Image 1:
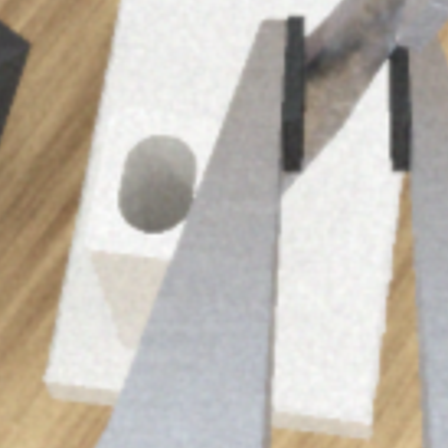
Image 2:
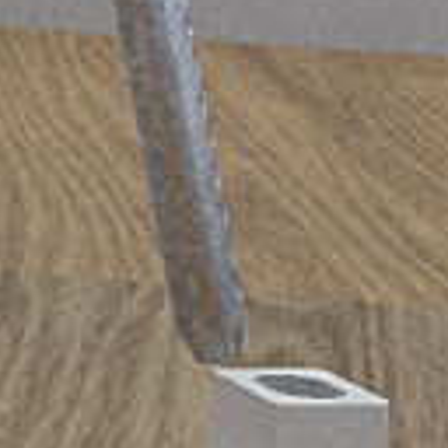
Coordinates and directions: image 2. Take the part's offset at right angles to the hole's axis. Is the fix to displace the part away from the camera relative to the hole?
Yes
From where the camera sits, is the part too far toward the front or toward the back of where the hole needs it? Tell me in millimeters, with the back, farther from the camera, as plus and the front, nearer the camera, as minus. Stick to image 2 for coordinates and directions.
-4.4 mm
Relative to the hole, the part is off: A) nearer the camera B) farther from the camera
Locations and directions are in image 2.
A
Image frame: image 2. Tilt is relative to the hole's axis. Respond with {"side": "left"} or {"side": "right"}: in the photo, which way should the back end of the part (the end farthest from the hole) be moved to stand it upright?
{"side": "right"}
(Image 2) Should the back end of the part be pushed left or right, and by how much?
Right, 15°
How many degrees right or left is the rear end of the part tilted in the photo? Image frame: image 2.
15° left.
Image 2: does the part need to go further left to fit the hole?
no
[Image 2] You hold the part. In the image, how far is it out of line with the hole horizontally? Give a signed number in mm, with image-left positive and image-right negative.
+9.6 mm
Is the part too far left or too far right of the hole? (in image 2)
left
